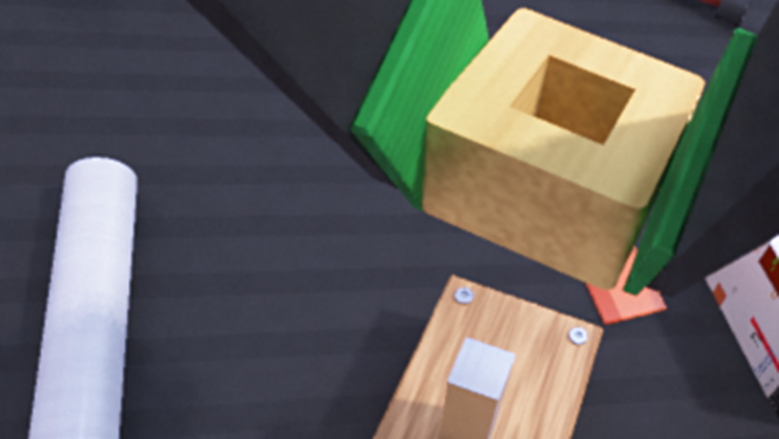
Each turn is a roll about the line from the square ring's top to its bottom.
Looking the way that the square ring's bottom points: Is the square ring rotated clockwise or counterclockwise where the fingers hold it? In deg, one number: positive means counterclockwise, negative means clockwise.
-4
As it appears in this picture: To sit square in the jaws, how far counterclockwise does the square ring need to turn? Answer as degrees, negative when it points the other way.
4
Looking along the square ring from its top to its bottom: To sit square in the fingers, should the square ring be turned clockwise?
no
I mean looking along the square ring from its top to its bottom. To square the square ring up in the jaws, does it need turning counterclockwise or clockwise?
counterclockwise
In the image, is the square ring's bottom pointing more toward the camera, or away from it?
away
